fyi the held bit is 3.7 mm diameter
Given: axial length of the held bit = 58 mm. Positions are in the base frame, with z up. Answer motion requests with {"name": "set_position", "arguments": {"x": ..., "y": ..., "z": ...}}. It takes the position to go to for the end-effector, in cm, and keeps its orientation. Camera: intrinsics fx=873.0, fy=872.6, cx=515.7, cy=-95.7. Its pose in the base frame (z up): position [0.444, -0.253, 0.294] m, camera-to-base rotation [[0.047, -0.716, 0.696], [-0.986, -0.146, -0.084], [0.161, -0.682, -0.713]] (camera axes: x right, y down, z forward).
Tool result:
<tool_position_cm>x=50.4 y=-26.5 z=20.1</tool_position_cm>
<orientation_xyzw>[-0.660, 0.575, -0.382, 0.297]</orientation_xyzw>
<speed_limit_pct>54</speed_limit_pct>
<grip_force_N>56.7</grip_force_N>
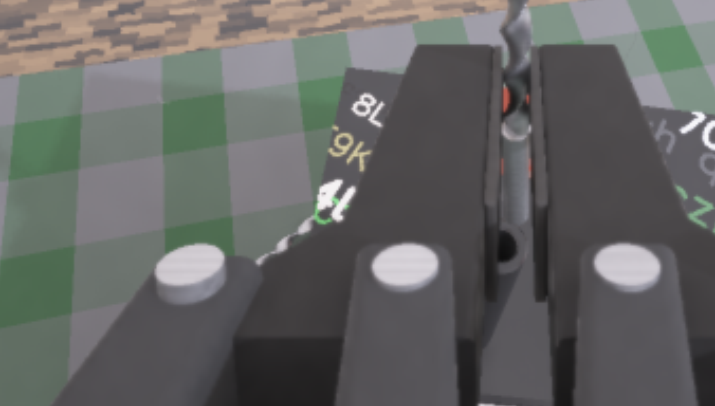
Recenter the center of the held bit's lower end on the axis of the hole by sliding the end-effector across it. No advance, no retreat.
{"name": "set_position", "arguments": {"x": 50.2, "y": -26.4, "z": 20.1}}
